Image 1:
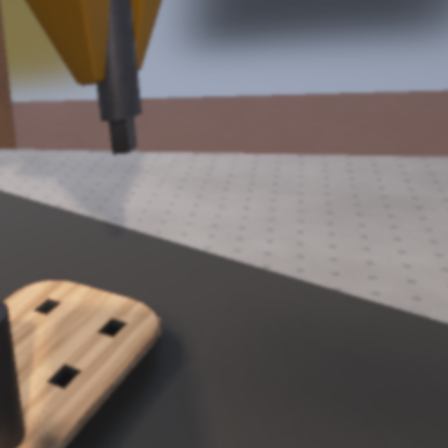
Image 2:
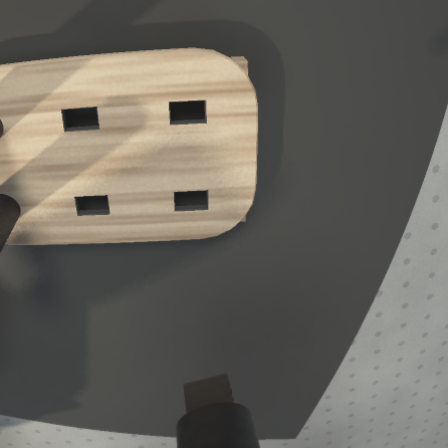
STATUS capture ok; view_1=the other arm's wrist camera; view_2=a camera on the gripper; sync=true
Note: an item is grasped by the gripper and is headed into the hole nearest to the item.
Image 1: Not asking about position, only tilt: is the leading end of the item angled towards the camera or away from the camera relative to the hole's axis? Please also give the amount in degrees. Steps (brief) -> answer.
If it were straight, the item would be seen about 73° from end-on
It's seen about 79° from end-on
Its back end leans 79 - 73 = 6° away from the camera, so its leading end points towards the camera
Answer: 6 degrees towards
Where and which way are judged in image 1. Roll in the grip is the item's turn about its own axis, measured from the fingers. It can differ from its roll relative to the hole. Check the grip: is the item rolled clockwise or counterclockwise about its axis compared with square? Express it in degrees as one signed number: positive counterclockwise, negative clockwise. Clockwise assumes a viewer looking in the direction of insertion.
20
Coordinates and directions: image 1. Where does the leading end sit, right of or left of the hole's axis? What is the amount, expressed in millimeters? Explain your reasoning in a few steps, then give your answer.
Leading end at [125, 150], hole at [112, 327]
Gap along the axis ≈ 51.6 mm
Pushed straight in, it lands at [128, 332]
Its miss has a component of 15.7 px right
Scale that way ≈ 3.69 px/mm
Offset = 15.7 / 3.69 = 4.3 mm
Answer: 4.3 mm right
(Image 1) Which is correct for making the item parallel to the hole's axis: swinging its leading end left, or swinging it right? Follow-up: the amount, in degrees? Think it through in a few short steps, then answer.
Leading end at [125, 150]
20 mm back along its center line: [115, 61]
If it were straight, that would be at [123, 61]
The difference has a component of 8.2 px left
At about 4.73 px/mm, that's 8.2 / 4.73 = 1.7 mm
Its back end leans asin(1.7 / 20) = 5° that way, so its leading end points right
Answer: 5 degrees left
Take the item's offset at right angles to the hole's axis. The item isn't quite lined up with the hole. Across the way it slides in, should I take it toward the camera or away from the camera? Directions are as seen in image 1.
away
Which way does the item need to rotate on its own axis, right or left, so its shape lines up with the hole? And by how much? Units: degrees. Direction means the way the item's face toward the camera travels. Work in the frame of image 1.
14 degrees left
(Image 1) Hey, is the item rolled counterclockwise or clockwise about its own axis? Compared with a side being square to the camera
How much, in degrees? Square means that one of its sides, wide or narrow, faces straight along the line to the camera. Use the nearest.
Can't tell exactly from this view: probably between 39 degrees clockwise and 11 degrees clockwise. I'd look again from closer, or from another side.
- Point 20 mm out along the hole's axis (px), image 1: [110, 265]
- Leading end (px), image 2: [207, 386]
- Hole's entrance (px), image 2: [191, 201]
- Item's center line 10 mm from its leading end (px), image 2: [215, 434]
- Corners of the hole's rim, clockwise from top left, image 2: [174, 192], [207, 190], [207, 209], [175, 210]
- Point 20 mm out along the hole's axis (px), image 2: [196, 248]
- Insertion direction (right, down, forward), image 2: [0.06, -0.43, 0.90]
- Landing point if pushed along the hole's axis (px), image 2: [192, 218]
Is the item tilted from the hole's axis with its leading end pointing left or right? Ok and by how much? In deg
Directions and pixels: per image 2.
4 degrees left
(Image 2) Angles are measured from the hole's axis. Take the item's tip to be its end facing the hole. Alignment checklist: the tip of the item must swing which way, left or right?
right
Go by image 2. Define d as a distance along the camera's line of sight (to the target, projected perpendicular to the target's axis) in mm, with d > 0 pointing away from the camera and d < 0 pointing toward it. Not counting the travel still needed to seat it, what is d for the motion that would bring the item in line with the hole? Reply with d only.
-4.8
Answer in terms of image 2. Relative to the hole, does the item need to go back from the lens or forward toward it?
Forward toward the lens, 4.8 mm.
